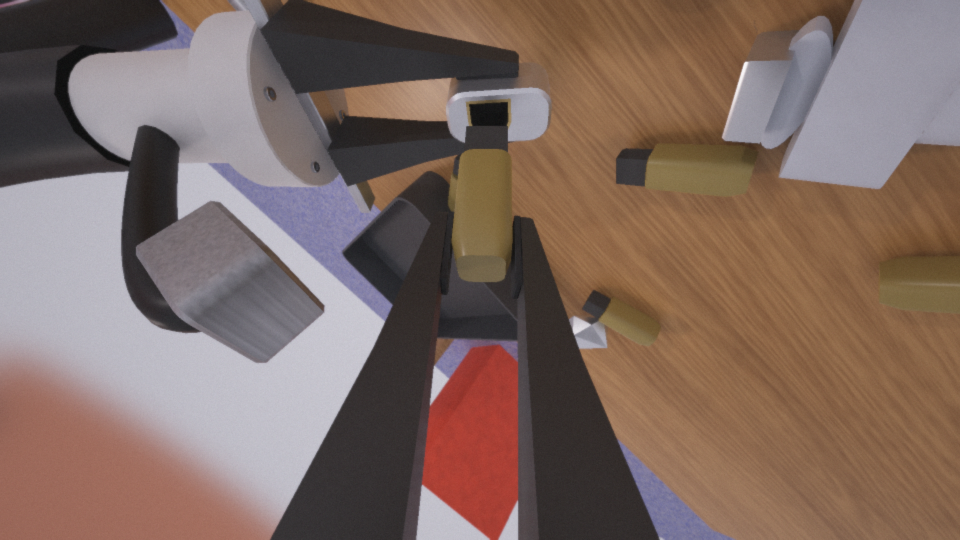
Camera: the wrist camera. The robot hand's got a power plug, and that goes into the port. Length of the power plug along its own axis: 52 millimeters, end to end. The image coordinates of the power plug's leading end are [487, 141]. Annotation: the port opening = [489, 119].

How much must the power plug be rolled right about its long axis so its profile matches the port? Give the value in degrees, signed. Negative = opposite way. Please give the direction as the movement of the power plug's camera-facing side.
-3
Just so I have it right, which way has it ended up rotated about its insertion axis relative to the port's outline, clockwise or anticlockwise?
Clockwise
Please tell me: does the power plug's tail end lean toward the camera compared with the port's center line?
no
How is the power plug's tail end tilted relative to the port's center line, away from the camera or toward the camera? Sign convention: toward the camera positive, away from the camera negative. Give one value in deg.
-3
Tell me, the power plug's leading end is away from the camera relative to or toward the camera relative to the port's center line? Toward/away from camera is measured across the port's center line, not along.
toward
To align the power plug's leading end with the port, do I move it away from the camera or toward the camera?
away
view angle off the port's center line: 34 degrees
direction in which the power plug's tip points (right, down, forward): [0.05, -0.87, 0.50]
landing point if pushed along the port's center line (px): [488, 113]
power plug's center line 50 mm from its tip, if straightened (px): [482, 257]
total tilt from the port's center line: 3 degrees
